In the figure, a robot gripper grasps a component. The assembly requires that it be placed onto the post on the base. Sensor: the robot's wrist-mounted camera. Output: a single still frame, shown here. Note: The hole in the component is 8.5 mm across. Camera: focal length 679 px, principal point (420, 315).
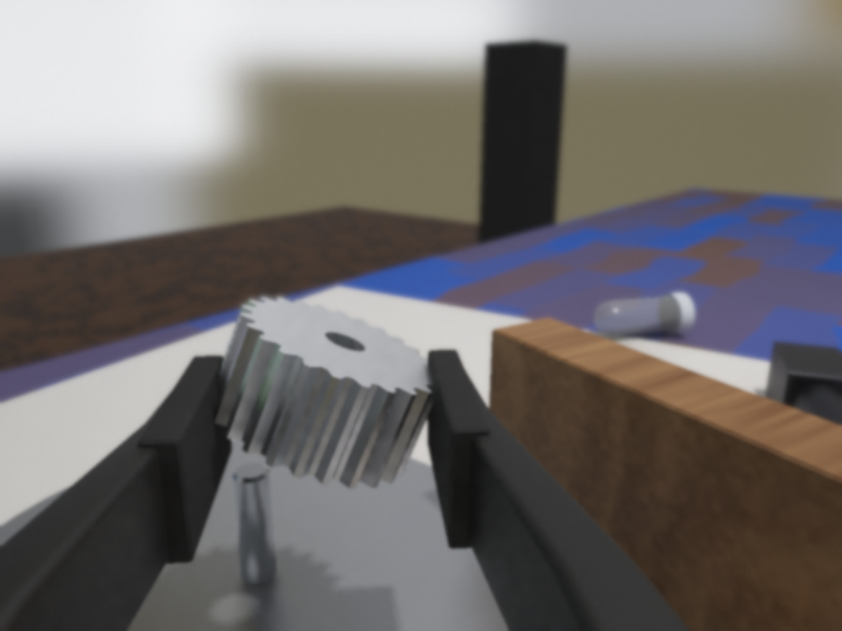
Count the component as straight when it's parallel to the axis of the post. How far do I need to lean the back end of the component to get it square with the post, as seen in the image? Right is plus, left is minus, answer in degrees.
-22°
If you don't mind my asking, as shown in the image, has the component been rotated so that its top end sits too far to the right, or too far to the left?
Its top end sits 22° too far to the right.
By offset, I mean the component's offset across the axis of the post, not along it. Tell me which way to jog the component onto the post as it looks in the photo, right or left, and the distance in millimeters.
Left, 13.0 millimeters
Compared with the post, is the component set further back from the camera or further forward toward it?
Further forward
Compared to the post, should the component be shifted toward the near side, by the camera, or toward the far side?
Toward the far side, 12.5 mm.
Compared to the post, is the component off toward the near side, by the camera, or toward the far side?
Toward the near side, 12.5 mm.
